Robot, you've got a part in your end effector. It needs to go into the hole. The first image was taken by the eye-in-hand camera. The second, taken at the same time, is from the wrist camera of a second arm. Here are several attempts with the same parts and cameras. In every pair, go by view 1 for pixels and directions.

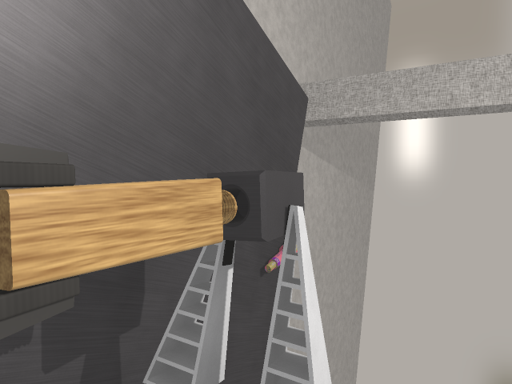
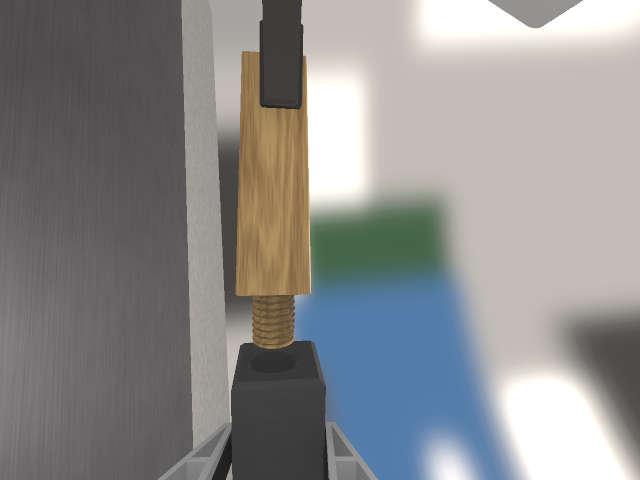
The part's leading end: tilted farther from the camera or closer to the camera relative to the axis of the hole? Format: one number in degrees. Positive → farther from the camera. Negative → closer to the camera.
0

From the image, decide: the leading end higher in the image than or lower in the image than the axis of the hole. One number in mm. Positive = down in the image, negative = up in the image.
0.0
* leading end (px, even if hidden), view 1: (222, 206)
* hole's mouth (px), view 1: (230, 205)

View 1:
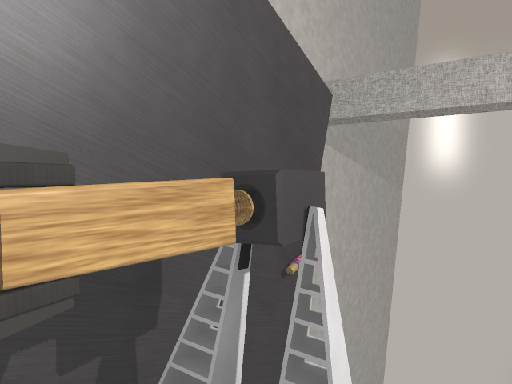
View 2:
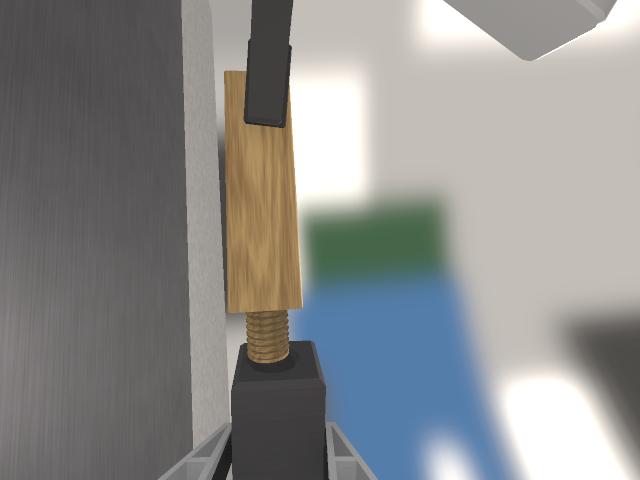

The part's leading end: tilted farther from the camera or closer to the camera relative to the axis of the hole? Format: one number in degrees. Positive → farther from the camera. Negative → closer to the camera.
-2

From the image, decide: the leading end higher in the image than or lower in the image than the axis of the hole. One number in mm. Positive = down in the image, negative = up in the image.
-0.3
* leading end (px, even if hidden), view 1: (239, 207)
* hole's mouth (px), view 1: (245, 207)

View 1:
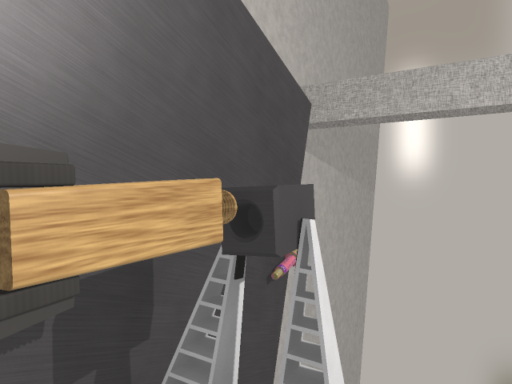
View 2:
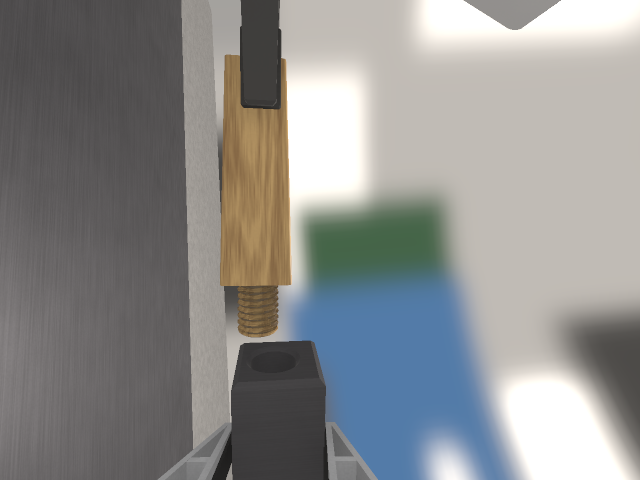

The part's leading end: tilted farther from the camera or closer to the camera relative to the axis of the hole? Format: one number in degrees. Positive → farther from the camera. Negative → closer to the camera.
0

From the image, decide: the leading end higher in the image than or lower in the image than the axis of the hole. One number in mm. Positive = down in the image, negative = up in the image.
-8.2
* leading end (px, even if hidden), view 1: (222, 206)
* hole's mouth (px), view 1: (243, 220)
